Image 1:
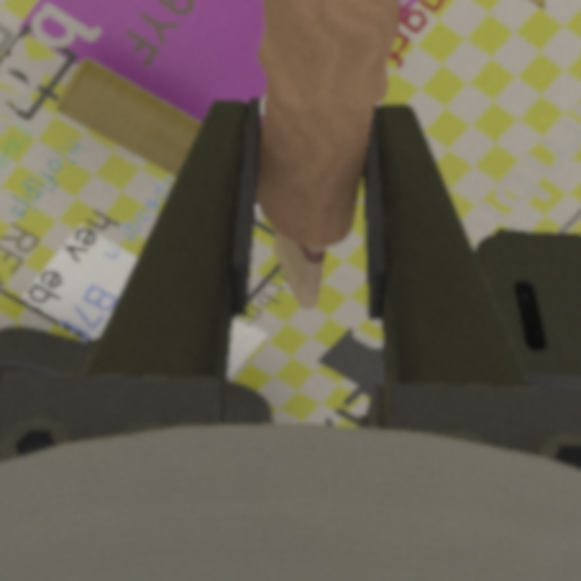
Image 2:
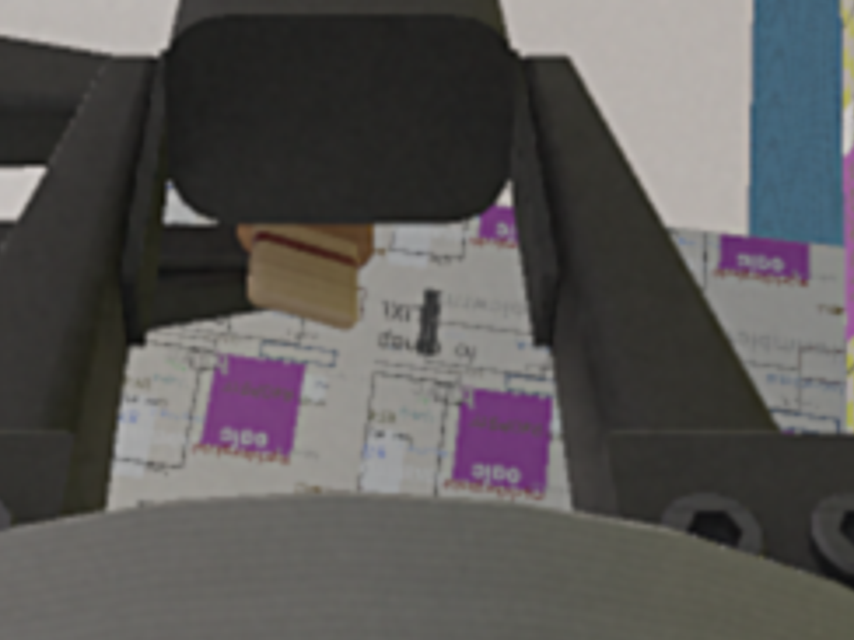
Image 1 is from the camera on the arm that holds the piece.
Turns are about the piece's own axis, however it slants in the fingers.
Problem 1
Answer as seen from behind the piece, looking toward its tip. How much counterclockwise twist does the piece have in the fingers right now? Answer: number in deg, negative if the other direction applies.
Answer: 21
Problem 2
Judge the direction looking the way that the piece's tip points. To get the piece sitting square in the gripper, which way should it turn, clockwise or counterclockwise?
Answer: Clockwise
